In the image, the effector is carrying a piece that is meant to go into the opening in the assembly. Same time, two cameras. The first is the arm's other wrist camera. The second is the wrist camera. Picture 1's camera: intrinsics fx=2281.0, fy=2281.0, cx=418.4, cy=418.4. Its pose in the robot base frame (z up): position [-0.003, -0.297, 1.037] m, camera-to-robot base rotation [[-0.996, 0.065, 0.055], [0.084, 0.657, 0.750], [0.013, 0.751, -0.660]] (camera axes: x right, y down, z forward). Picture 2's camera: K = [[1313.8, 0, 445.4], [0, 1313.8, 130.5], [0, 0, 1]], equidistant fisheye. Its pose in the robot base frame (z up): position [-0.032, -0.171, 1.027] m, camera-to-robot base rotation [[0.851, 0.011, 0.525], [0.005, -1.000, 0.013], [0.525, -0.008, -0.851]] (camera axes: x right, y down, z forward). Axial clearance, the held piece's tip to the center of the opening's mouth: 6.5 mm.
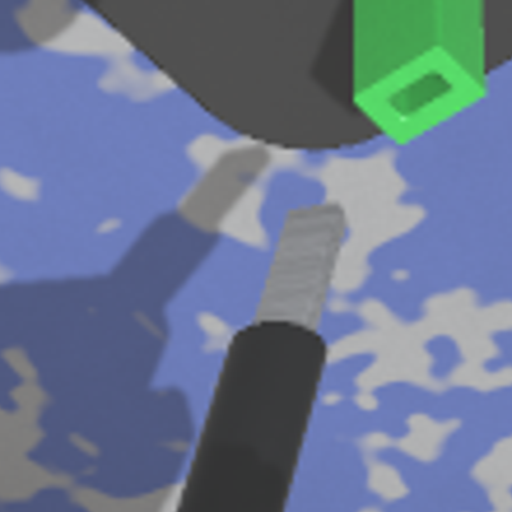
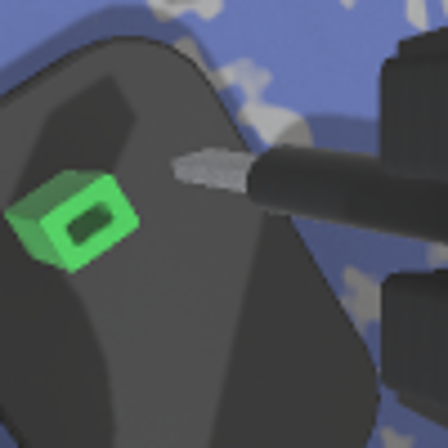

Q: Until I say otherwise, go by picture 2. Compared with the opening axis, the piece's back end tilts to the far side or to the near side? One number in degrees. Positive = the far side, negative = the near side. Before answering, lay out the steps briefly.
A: Tip at (192, 163)
30 mm back along its center line: (381, 193)
If it were straight, that would be at (328, 169)
The difference has a component of 58.4 px to the far side
At about 11.14 px/mm, that's 58.4 / 11.14 = 5.2 mm
Its back end leans asin(5.2 / 30) = 10° that way, so its tip points to the near side
Answer: 10

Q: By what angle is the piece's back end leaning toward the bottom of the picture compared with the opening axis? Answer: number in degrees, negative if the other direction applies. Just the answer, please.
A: 3

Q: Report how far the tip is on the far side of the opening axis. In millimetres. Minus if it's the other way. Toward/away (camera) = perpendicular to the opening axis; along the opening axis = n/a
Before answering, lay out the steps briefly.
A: Picture 2: tip at (192, 163), opening at (90, 222)
Picture 1: tip at (318, 215), opening at (419, 96)
Let g be the gap along the axis, d the offset away from picture 2's camera, and s the offset downward in picture 2
s ≈ -7.0 mm
In picture 2 it looks 8.8 mm out along the axis: 0.28 g + 0.95 d + 0.09 s = 8.8
In picture 1 it looks 9.2 mm out along the axis: 0.65 g - 0.03 d - 0.76 s = 9.2
Solving: g = 6.3 mm, d = 8.1 mm
Answer: 8.1

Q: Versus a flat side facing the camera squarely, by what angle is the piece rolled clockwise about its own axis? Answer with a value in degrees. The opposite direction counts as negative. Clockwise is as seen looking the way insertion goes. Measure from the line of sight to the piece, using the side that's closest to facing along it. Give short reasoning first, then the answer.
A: Across its tip, its midline runs from (191, 153) to (194, 174)
Square to the camera, that would run from (194, 153) to (191, 174)
So it's rolled about 22° counterclockwise
Answer: -22
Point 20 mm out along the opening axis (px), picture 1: (422, 275)
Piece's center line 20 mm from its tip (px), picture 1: (266, 390)
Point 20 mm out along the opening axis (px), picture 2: (154, 235)
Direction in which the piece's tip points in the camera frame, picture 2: [-0.66, -0.06, 0.75]
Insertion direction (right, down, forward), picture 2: [-0.53, 0.01, 0.85]
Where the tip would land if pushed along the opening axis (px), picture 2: (170, 163)
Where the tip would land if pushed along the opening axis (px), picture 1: (319, 160)
